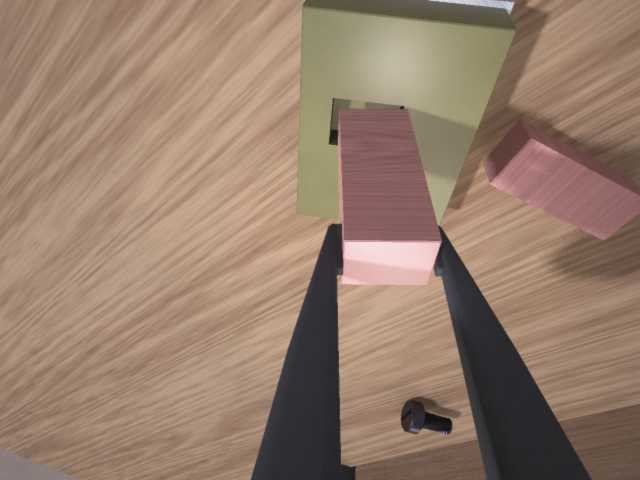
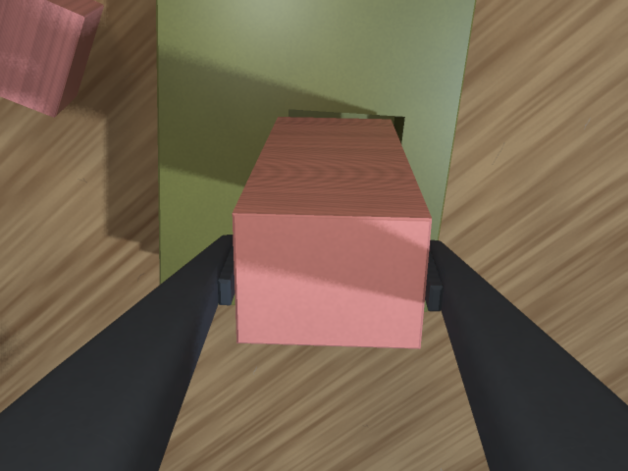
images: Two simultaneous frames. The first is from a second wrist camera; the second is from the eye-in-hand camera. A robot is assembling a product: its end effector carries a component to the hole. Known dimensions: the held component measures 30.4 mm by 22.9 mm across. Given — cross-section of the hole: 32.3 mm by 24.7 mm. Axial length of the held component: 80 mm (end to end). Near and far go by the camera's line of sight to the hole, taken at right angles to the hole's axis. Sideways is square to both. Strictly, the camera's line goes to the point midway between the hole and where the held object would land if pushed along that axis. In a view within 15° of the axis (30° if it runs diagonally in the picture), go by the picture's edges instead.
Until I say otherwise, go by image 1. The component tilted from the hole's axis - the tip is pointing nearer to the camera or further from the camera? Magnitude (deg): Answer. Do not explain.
0°
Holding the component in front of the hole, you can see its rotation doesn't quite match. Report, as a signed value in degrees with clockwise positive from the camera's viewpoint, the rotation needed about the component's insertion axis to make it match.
+3 degrees
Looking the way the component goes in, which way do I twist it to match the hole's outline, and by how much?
Clockwise, 3°
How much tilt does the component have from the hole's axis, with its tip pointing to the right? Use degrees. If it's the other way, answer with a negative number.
-6
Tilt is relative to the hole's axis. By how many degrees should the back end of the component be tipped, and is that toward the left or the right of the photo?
6°, toward the left.
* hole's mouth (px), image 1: [364, 126]
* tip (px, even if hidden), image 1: [371, 130]
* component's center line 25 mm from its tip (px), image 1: [375, 163]
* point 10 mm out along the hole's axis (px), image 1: [363, 138]
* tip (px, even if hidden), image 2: [333, 158]
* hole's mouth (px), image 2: [343, 156]
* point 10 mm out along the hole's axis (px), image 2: [347, 166]
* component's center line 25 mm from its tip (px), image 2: [332, 184]
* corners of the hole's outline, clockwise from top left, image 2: [288, 109], [405, 116], [394, 201], [283, 195]
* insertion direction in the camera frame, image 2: [-0.07, -0.36, 0.93]
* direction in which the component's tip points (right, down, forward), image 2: [0.03, -0.36, 0.93]
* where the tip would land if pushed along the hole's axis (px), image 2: [332, 156]
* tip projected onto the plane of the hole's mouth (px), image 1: [371, 127]
